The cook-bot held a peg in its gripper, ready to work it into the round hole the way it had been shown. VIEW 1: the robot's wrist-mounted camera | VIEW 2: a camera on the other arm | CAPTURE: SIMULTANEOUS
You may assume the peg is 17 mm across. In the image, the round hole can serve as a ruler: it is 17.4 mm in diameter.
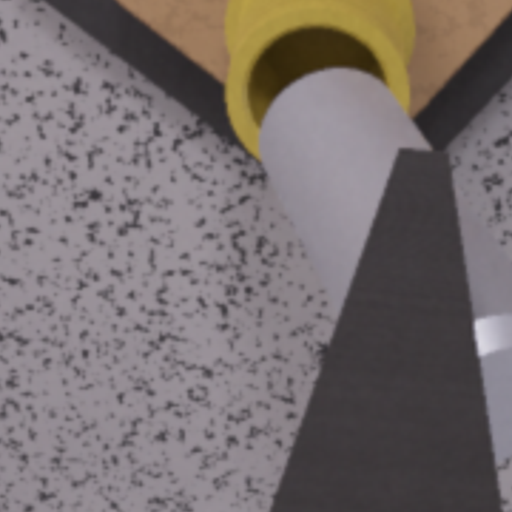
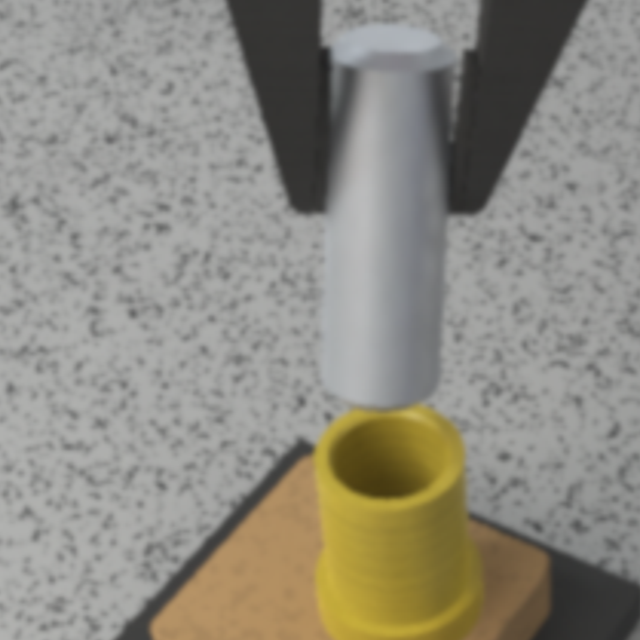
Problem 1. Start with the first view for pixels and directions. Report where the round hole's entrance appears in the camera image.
(318, 97)

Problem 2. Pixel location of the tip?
(326, 128)

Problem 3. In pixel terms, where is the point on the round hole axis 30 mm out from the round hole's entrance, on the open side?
(315, 197)

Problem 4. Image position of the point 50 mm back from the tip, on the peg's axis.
(487, 391)

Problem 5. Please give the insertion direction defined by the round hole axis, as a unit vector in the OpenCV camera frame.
[-0.08, -0.47, 0.88]

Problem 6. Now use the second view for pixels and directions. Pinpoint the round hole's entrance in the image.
(389, 454)

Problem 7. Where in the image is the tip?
(380, 392)

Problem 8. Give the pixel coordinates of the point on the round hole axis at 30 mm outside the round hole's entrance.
(377, 302)

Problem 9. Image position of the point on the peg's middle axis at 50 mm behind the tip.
(392, 55)

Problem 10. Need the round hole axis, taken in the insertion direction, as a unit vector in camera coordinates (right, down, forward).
[0.01, 0.71, 0.70]

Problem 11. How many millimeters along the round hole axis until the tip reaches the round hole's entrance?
11.8 mm

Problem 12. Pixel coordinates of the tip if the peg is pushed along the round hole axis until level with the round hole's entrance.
(385, 449)

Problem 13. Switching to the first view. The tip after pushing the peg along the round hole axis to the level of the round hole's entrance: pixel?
(327, 93)

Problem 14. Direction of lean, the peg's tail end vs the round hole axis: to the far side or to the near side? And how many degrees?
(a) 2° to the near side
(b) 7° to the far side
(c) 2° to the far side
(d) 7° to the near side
b

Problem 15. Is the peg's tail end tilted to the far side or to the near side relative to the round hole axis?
Far side

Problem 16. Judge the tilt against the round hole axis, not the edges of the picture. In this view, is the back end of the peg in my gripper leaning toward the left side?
No

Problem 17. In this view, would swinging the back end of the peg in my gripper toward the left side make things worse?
No
